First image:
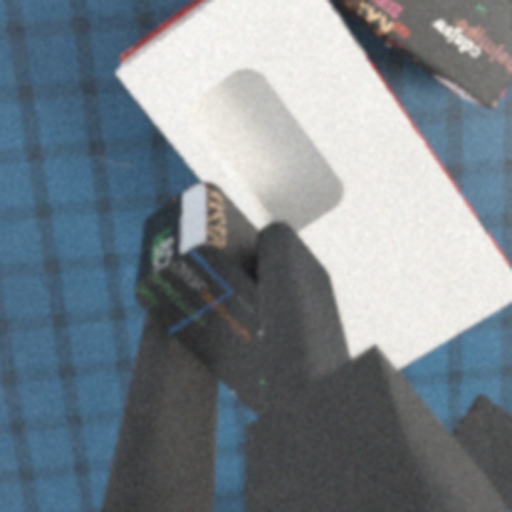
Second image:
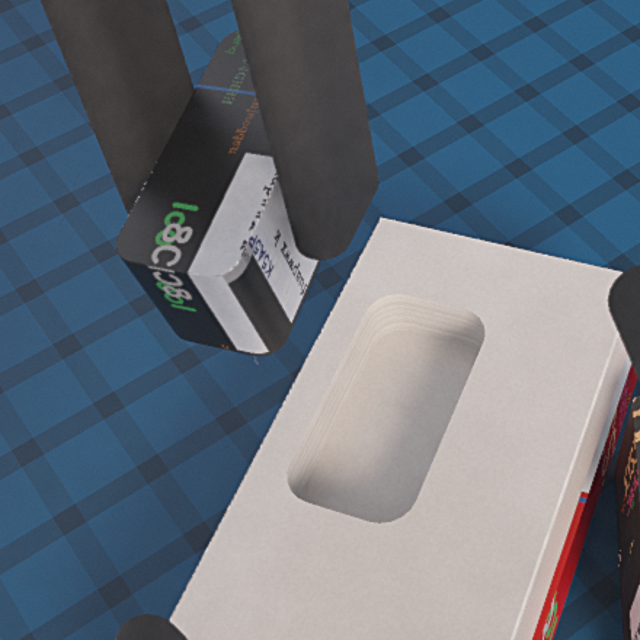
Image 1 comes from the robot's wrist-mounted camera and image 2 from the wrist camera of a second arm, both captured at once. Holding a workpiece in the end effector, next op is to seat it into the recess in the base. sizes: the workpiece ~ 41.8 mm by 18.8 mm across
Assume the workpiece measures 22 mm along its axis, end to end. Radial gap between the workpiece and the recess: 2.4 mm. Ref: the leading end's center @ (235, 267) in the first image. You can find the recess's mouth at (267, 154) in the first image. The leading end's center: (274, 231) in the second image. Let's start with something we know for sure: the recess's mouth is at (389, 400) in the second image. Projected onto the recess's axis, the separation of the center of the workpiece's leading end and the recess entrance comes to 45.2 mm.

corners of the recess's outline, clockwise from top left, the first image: (177, 111), (251, 58), (353, 196), (281, 243)
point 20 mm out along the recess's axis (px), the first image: (270, 181)
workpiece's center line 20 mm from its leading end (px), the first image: (240, 331)
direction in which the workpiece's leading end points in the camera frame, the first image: [-0.04, -0.44, 0.90]
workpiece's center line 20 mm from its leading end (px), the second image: (232, 151)
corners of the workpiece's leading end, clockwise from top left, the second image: (270, 117), (375, 133), (278, 361), (165, 336)
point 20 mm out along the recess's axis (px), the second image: (375, 333)
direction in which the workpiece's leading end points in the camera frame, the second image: [0.20, 0.55, 0.81]
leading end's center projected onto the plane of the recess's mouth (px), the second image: (320, 396)
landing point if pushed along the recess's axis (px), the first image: (235, 189)

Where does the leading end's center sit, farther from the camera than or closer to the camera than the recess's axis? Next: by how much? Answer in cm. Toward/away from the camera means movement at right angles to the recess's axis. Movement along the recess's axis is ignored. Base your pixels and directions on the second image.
farther, 0.46 cm

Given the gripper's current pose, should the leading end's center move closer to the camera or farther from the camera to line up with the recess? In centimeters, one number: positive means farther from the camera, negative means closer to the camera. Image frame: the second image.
-0.46

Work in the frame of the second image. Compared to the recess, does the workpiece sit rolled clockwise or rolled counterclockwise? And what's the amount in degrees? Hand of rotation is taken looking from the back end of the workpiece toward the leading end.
counterclockwise, 1.4°

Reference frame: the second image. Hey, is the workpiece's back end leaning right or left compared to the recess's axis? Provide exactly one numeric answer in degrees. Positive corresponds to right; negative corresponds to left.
-7.1

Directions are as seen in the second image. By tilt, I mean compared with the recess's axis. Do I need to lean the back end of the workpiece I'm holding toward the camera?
No.

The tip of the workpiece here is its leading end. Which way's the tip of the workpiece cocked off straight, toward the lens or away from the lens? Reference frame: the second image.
Away

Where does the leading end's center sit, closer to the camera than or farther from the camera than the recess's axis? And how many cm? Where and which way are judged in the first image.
farther, 0.92 cm

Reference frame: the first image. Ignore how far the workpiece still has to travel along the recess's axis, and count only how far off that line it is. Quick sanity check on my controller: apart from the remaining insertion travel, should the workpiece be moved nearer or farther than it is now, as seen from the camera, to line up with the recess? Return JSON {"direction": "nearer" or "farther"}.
{"direction": "nearer"}

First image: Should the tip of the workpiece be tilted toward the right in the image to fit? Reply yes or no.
yes

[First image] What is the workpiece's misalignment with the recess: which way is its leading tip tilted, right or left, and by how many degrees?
Left, 2.1 degrees
